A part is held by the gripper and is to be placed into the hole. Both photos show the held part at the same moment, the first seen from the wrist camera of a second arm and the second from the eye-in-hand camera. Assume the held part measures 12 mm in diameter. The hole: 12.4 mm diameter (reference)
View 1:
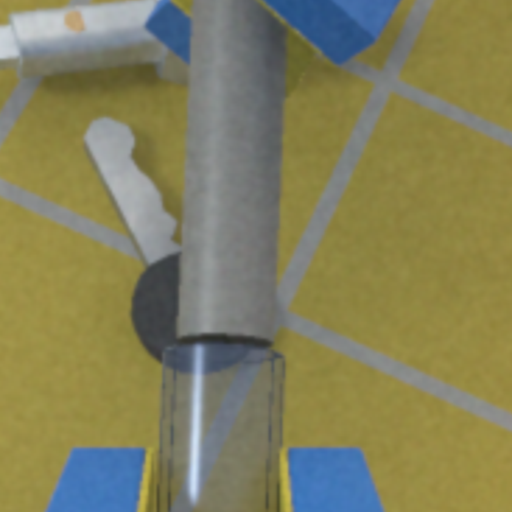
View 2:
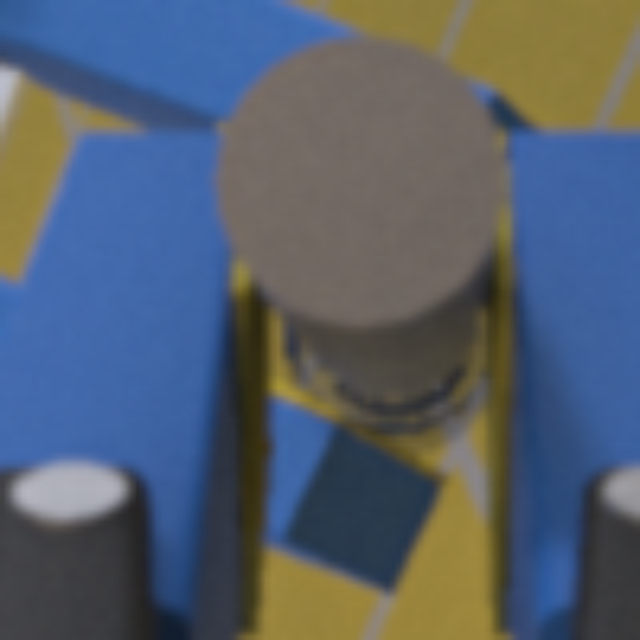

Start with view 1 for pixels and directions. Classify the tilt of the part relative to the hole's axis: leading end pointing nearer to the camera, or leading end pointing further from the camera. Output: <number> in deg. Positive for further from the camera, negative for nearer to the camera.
0.3
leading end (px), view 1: (225, 341)
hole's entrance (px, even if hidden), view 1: (224, 353)
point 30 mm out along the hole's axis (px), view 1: (234, 113)
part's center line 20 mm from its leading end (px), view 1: (232, 181)
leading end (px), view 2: (390, 311)
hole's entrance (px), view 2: (390, 311)
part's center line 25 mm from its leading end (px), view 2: (384, 284)
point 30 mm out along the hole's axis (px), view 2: (385, 277)
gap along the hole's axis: 1.4 mm
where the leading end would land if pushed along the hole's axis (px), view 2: (390, 313)
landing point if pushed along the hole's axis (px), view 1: (225, 353)
